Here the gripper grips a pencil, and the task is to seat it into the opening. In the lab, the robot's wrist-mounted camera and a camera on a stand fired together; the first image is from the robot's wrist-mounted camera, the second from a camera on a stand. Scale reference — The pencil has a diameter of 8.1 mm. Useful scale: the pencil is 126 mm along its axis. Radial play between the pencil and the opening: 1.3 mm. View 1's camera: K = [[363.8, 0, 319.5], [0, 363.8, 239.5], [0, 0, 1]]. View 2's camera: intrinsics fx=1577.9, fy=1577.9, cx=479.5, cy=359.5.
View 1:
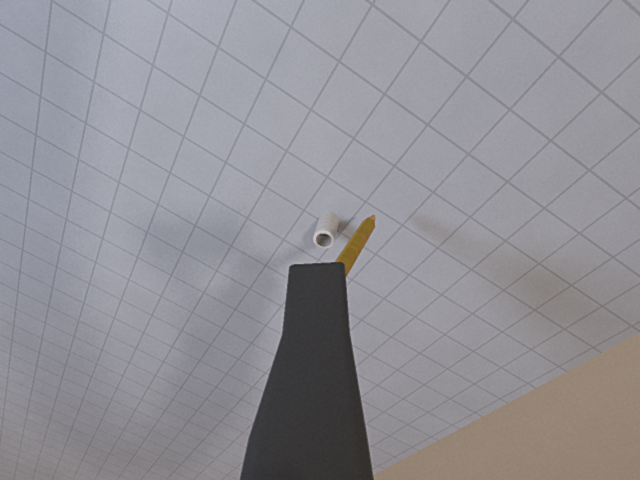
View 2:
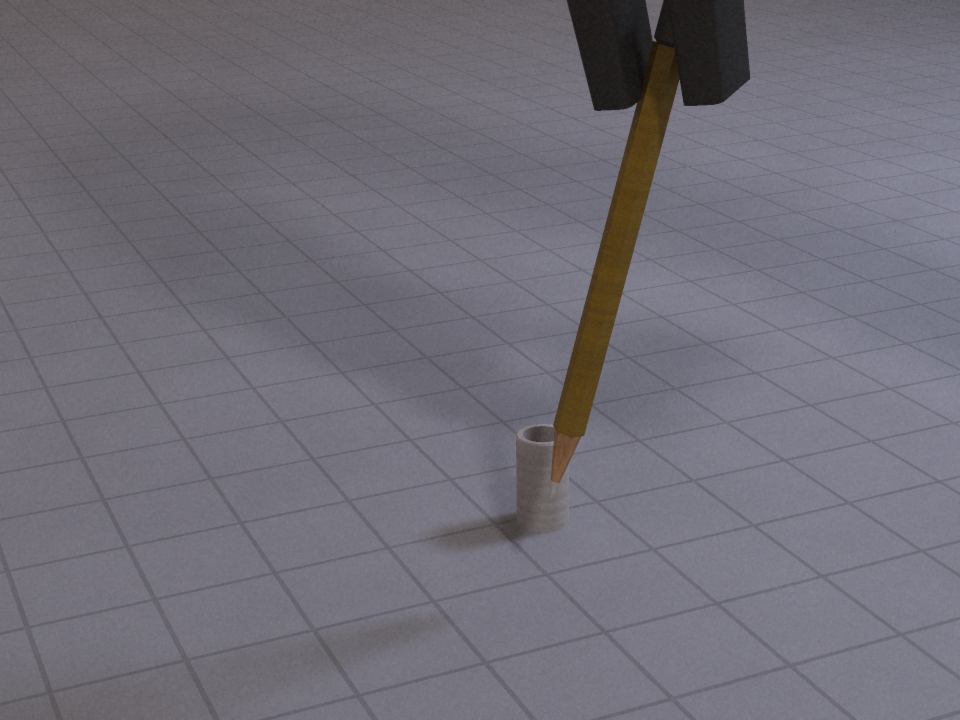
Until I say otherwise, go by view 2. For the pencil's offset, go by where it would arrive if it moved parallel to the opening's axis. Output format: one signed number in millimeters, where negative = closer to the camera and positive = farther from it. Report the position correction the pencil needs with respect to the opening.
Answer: 39.1
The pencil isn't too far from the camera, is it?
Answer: No, it isn't.
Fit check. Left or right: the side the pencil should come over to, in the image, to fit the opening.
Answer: Left
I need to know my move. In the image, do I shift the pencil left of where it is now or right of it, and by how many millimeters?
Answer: Left of it, 2.2 mm
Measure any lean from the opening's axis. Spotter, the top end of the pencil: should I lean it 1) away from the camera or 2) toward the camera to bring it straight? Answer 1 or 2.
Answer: 2
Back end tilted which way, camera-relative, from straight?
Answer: Away from the camera.
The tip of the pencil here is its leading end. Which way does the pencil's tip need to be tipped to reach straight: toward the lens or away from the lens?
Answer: Away from the lens, by 4.1°.
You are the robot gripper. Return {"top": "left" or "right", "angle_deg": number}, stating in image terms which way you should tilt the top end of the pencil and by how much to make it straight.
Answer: {"top": "left", "angle_deg": 13.7}
